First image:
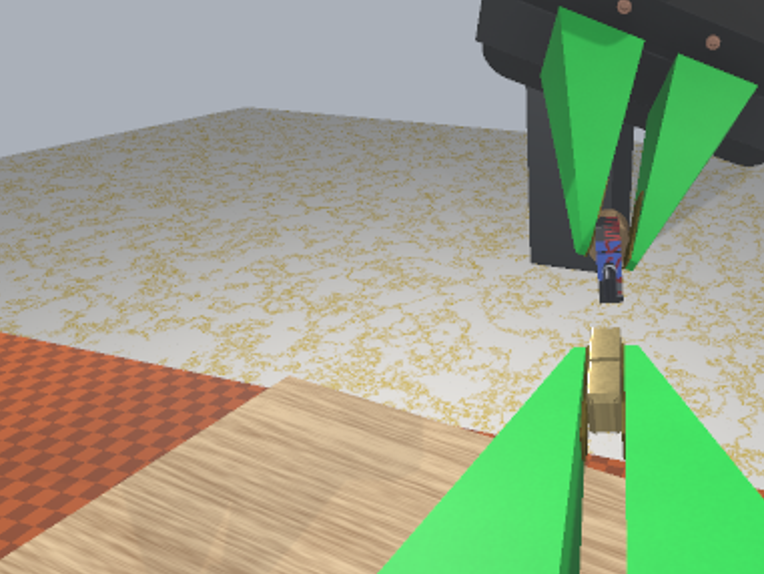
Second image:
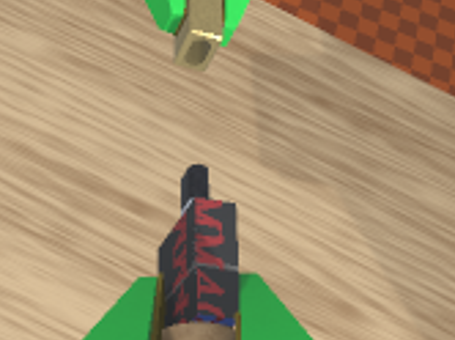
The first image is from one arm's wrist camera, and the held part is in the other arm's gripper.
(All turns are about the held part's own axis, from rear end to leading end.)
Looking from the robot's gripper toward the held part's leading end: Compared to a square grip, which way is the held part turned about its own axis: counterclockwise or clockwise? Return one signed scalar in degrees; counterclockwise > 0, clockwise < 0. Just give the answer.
-23

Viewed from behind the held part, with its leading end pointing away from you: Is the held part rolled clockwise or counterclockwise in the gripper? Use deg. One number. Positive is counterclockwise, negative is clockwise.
-23
